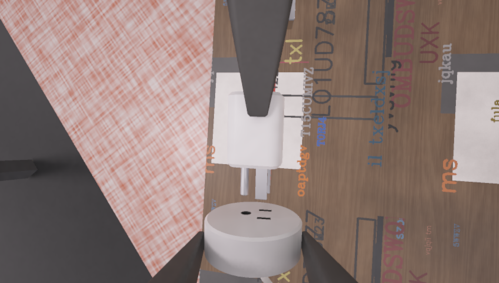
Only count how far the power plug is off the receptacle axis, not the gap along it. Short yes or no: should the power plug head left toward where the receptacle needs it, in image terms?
No
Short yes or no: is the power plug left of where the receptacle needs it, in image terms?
Yes
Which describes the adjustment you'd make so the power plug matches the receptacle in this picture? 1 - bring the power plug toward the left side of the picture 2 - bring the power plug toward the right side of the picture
2
